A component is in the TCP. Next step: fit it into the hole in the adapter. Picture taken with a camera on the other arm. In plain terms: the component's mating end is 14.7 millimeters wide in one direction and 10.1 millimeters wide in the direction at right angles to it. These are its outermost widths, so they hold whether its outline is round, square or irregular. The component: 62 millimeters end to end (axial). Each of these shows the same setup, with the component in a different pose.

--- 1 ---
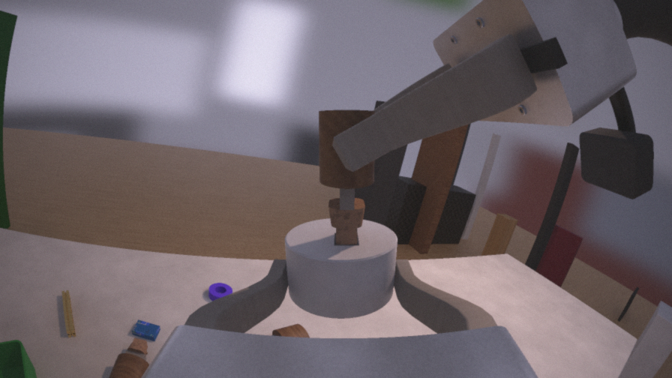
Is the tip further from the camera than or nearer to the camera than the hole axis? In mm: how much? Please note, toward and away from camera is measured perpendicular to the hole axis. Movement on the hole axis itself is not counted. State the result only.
0 mm
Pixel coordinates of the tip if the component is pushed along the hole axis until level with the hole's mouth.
[346, 239]
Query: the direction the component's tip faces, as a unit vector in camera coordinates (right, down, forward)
[0.00, 0.97, 0.23]

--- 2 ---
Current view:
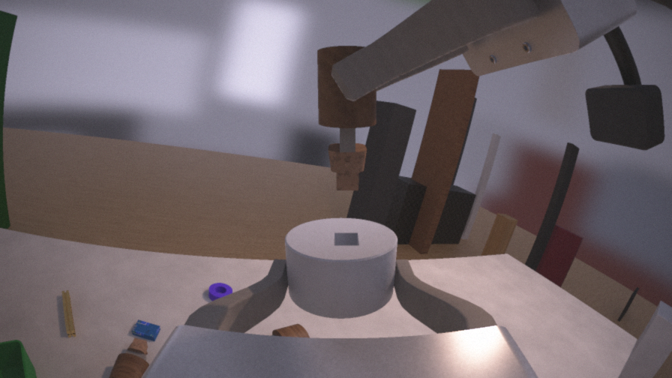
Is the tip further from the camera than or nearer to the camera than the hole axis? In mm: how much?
0 mm
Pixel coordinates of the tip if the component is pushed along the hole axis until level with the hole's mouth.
[346, 239]
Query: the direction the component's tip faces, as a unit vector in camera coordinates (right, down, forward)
[0.01, 0.94, 0.34]

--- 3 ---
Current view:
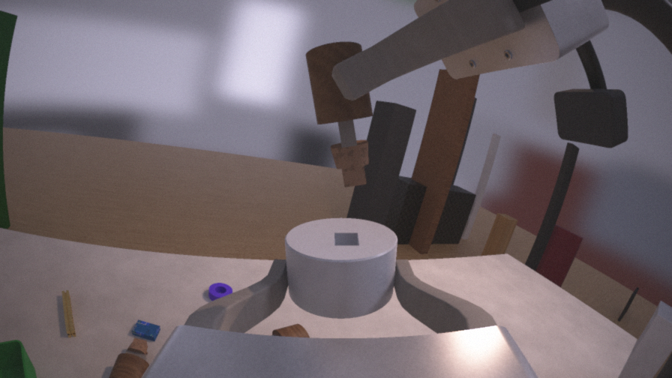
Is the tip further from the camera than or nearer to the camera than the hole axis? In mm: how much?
0 mm
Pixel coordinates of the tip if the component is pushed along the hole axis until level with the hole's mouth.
[354, 238]
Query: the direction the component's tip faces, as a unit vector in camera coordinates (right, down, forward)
[0.16, 0.96, 0.25]

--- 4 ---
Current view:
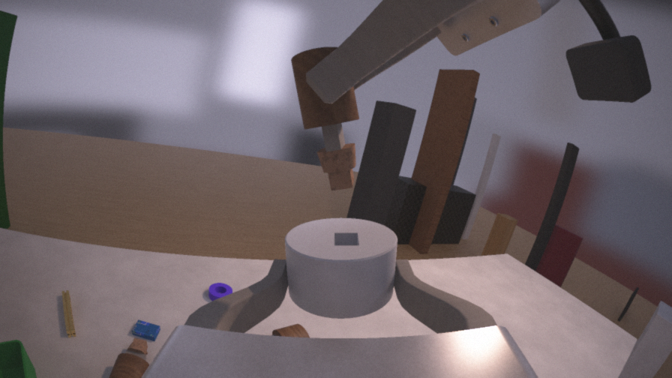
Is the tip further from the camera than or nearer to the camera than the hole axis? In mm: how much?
Further, 1 mm
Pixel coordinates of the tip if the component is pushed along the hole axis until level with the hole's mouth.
[343, 238]
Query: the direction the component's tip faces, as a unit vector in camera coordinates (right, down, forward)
[0.18, 0.96, 0.23]

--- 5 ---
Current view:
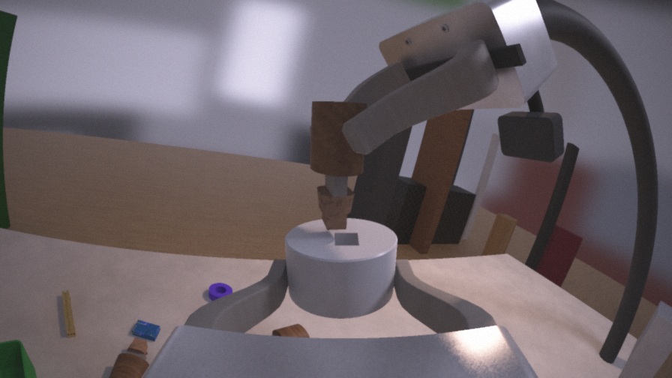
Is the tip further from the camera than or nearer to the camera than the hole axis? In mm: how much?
Further, 8 mm
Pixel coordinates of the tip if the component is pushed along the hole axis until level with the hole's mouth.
[333, 232]
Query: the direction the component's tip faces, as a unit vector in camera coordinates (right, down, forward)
[-0.04, 0.96, 0.26]

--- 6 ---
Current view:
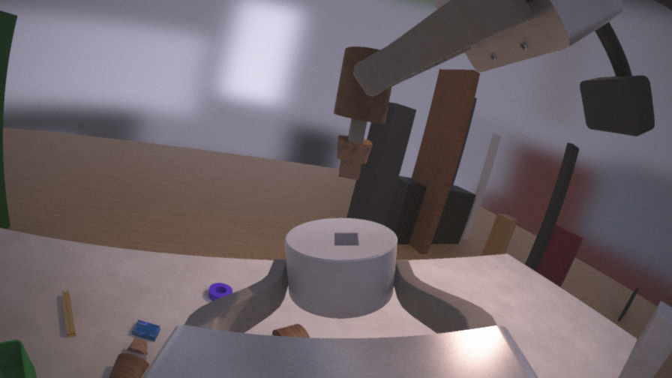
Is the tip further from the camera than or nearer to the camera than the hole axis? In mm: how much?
Further, 13 mm
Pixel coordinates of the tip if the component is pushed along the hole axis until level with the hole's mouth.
[347, 229]
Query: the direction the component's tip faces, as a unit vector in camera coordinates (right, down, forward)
[-0.17, 0.94, 0.30]

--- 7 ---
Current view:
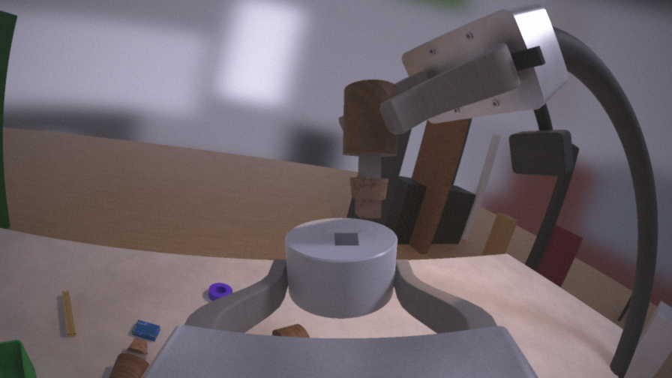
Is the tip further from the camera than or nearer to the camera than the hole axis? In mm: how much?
Further, 1 mm
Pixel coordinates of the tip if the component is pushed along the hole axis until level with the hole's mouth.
[366, 238]
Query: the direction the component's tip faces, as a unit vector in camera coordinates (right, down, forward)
[-0.03, 1.00, 0.06]

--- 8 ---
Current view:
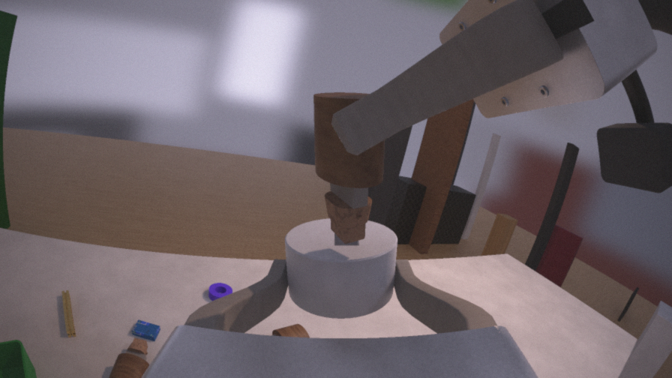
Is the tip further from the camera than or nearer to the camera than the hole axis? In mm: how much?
Nearer, 11 mm
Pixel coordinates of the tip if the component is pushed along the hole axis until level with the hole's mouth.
[347, 247]
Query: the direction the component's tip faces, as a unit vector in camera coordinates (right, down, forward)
[0.00, 0.93, 0.38]
